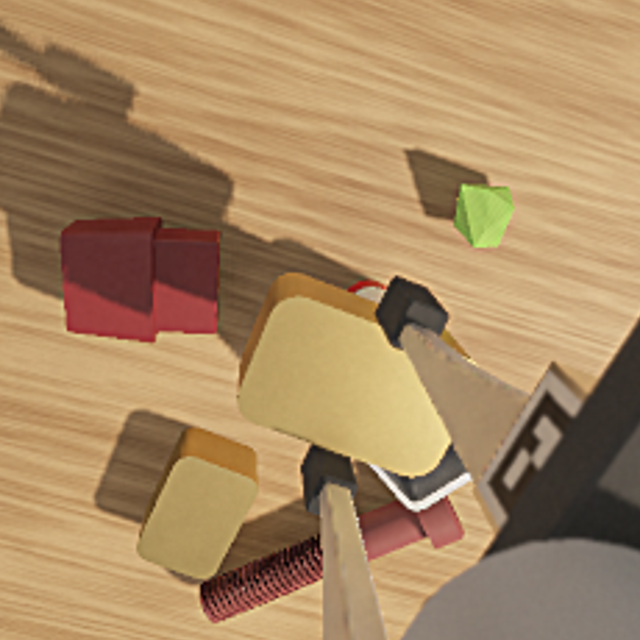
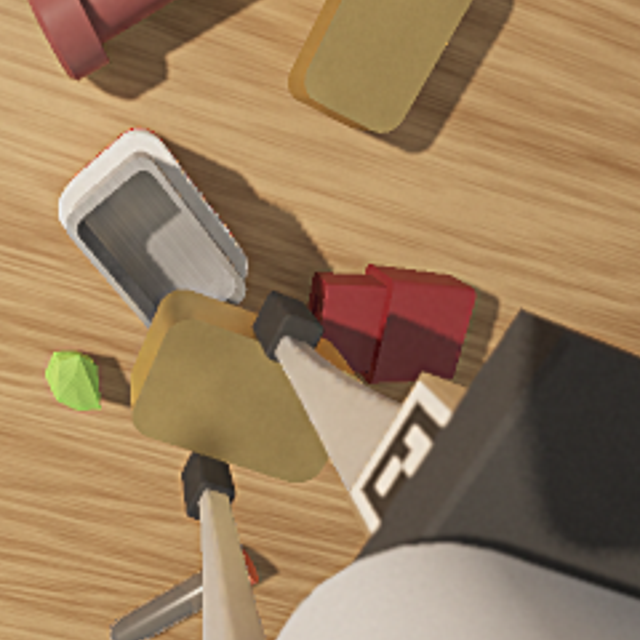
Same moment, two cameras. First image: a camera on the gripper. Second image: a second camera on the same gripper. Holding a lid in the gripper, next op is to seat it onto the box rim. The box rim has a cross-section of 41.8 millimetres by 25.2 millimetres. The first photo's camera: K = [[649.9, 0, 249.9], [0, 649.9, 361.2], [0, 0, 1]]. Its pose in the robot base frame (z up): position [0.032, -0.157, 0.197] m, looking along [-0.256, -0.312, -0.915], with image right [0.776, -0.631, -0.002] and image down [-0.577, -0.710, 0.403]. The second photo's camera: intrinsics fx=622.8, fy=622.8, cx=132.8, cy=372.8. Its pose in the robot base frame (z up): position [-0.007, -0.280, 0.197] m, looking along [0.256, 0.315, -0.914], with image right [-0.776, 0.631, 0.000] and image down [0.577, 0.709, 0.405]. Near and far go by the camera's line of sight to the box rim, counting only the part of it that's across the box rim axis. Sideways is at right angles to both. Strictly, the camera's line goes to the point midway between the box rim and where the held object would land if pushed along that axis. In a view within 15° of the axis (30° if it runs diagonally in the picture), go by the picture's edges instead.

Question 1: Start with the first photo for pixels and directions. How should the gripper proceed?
Swing the lid's rear end 2° away from the camera, pivoting on its leading end. Roll it 30° clockwise, as seen from its rear end. Move the lid 7.0 mm right and 30.6 mm away from the camera. Then guide it straight on.
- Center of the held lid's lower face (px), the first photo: (346, 357)
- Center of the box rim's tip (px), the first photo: (409, 438)
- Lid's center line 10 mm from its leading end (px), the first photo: (352, 373)
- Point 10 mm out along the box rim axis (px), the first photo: (419, 459)
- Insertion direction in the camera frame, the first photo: [0.00, -0.40, 0.92]
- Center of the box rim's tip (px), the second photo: (157, 258)
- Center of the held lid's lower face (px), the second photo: (233, 367)
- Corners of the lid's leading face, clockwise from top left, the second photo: (169, 281), (345, 346), (289, 443), (124, 388)
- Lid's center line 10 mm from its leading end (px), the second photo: (240, 386)
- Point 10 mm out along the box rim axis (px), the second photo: (159, 269)
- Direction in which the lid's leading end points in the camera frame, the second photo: [-0.01, -0.44, 0.90]
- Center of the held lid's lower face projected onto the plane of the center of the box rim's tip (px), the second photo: (229, 358)
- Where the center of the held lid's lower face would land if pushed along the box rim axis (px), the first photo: (343, 347)
